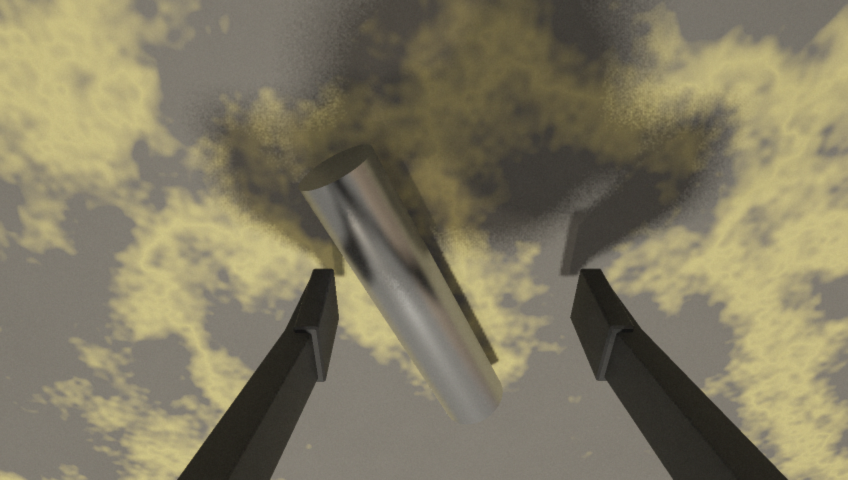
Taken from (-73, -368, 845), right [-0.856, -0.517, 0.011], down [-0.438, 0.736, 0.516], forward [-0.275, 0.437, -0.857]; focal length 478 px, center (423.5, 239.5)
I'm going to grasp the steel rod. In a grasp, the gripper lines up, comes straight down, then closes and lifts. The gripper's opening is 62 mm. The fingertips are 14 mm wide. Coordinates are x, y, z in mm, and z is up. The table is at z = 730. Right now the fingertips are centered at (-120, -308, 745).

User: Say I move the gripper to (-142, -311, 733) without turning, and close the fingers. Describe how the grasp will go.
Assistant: A finger hits the steel rod on the way in.

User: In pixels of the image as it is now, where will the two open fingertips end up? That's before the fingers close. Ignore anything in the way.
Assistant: (416, 293) and (627, 292)
